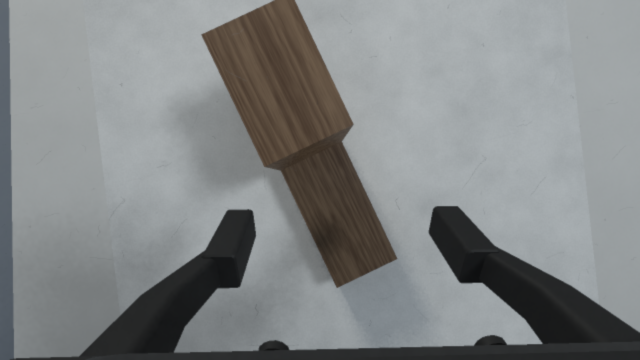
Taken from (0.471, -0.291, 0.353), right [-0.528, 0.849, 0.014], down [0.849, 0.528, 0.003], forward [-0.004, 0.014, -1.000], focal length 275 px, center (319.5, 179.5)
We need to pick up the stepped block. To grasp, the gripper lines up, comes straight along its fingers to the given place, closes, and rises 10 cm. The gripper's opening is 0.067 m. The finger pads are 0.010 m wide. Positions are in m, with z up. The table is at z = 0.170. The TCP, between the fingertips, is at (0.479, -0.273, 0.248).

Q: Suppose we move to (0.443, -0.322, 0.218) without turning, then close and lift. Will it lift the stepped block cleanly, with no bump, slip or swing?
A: Yes.

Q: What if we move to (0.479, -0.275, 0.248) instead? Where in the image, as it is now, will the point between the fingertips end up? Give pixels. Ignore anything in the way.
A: (340, 218)

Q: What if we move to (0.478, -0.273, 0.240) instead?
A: (342, 216)

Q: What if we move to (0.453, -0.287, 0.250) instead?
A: (350, 143)
